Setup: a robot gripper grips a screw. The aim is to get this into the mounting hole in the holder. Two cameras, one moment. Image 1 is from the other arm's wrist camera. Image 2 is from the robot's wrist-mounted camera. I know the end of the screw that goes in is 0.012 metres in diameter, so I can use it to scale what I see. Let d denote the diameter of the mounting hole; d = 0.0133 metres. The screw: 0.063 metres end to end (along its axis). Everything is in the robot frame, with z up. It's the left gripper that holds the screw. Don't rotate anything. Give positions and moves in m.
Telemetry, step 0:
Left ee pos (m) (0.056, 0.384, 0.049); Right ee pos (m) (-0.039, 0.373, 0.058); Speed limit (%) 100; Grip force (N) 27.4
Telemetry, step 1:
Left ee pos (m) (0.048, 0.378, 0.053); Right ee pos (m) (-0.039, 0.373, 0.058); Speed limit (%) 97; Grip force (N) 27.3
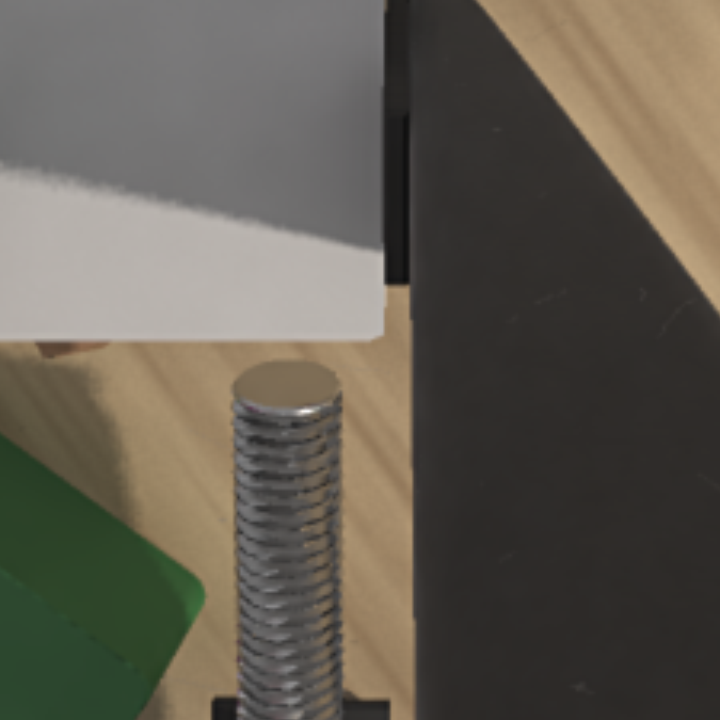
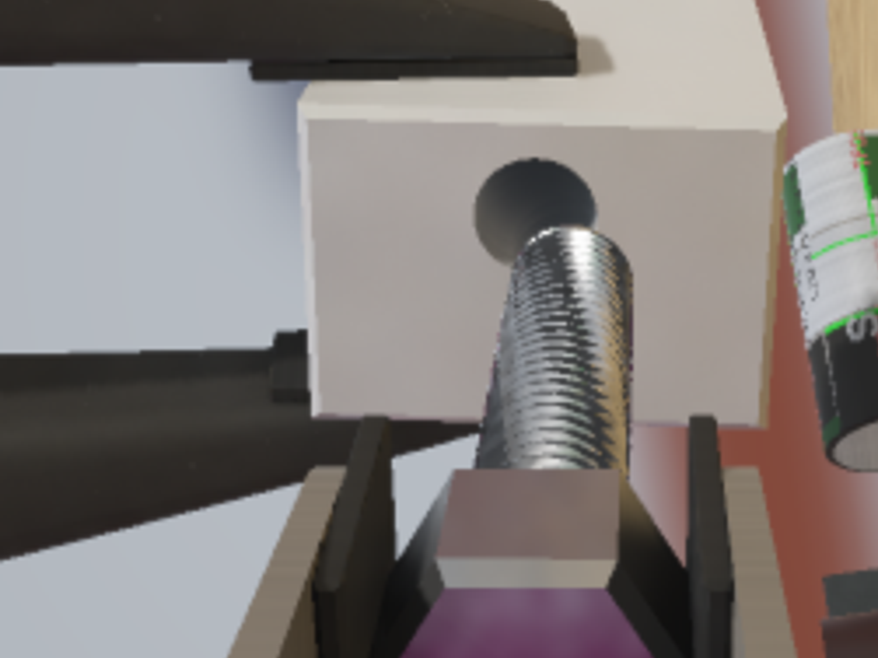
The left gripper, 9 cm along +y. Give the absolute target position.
(0.048, 0.468, 0.053)
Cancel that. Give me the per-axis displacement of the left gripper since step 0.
(-0.008, -0.006, 0.004)
